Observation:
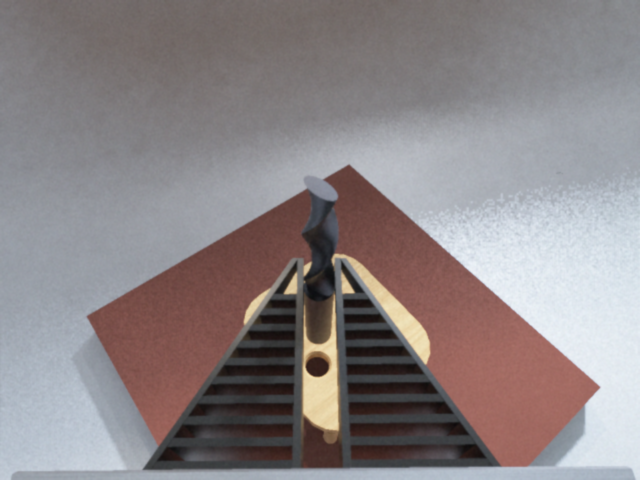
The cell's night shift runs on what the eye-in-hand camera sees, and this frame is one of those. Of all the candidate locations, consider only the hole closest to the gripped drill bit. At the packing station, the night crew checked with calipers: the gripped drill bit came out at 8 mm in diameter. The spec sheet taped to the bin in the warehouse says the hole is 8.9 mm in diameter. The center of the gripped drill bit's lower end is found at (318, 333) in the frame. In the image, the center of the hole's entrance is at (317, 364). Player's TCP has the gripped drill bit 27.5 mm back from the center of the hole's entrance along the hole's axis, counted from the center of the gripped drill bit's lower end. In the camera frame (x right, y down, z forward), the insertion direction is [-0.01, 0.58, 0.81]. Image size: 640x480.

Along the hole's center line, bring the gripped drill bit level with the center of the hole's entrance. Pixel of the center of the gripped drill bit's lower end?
(317, 365)
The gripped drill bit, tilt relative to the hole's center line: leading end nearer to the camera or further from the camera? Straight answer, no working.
Further
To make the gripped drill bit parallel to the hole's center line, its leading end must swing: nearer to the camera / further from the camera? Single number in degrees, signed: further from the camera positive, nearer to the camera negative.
-2
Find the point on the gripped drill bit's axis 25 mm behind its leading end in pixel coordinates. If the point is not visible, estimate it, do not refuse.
(318, 297)
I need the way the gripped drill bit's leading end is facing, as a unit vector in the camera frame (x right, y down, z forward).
[0.00, 0.54, 0.84]
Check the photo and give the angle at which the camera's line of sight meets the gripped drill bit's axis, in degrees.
22
